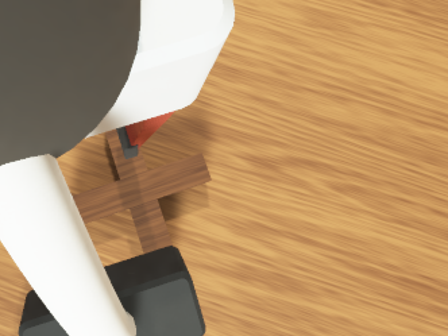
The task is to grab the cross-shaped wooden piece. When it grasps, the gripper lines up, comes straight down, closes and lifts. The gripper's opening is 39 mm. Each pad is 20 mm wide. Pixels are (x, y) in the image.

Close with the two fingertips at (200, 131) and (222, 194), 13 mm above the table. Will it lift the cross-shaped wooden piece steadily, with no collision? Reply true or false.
true
